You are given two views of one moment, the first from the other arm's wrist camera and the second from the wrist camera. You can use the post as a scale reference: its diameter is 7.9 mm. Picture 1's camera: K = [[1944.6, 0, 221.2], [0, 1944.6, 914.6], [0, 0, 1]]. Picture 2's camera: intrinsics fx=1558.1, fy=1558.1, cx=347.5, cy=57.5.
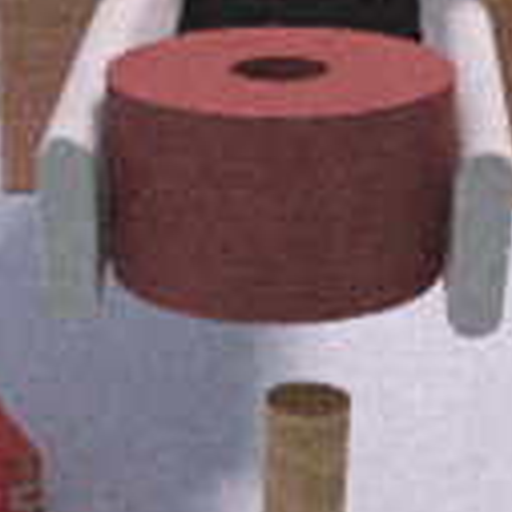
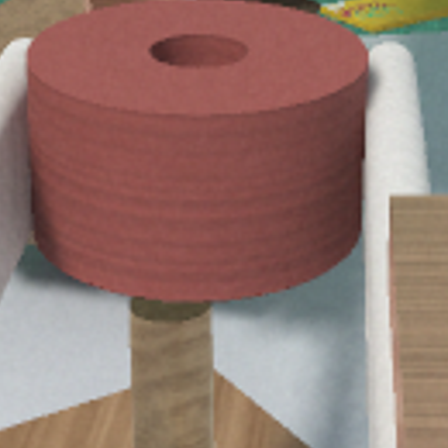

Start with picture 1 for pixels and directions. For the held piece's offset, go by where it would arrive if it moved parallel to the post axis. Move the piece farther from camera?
No

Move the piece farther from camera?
No
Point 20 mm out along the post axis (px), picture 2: (165, 104)
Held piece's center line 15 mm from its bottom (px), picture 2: (199, 67)

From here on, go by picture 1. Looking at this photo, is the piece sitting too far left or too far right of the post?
It's sitting too far left.

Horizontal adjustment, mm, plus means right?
3.2 mm
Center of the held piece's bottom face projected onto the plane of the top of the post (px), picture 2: (200, 325)

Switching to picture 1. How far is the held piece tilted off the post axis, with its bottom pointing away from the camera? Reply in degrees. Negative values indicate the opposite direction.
-2

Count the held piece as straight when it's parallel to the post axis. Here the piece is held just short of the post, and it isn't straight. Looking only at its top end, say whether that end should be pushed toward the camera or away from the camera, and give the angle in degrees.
Toward the camera, 2°
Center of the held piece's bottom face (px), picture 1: (277, 267)
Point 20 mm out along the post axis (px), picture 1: (318, 172)
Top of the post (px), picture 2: (170, 303)
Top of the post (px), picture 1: (308, 398)
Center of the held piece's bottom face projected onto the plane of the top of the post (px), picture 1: (274, 377)
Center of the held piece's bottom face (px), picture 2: (198, 223)
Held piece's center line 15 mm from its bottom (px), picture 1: (279, 88)
